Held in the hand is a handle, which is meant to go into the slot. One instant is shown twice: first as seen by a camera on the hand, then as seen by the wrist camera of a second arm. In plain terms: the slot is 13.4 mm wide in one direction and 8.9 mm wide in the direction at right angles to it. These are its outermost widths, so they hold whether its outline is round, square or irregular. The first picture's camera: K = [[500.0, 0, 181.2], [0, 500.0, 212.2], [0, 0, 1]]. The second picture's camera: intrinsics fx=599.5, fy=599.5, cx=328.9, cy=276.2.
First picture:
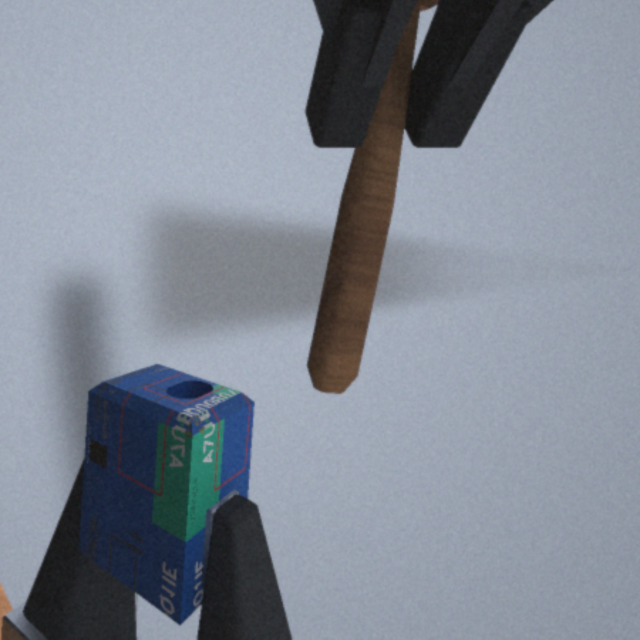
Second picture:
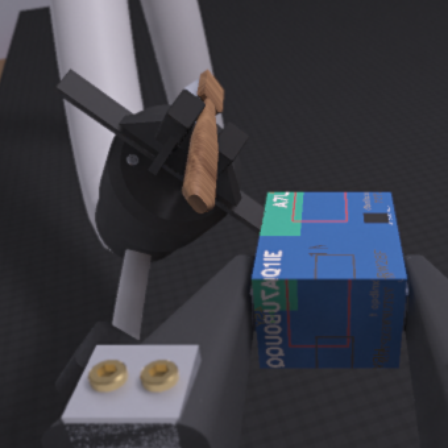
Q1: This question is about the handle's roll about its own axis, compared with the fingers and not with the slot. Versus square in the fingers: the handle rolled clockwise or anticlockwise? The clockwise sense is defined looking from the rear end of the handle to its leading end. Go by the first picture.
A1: anticlockwise
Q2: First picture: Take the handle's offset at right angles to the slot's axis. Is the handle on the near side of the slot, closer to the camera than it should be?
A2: Yes
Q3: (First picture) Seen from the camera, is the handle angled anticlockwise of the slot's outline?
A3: No
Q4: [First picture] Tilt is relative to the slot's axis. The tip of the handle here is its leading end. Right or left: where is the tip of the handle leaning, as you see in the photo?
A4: left
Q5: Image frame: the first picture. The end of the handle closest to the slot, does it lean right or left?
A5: It leans left.
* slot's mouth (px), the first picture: (190, 389)
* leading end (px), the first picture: (328, 389)
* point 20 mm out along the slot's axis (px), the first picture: (195, 308)
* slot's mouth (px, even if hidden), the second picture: (314, 223)
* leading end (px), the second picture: (197, 204)
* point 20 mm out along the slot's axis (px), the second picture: (315, 190)
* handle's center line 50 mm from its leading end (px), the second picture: (206, 133)
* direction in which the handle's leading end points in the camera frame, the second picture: [0.11, 0.60, -0.79]
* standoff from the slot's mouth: 9.6 mm
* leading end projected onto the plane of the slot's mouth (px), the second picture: (191, 220)
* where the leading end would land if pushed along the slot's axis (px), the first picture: (325, 435)
